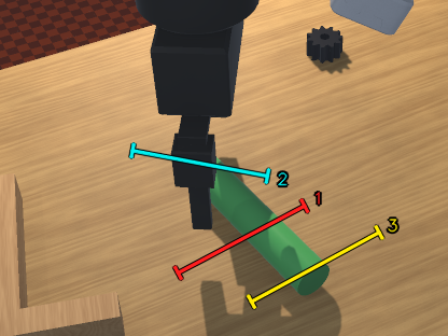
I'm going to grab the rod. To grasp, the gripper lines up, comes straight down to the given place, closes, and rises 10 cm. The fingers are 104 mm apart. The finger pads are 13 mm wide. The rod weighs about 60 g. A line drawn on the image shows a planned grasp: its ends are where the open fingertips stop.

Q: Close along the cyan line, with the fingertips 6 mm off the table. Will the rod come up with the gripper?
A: No.
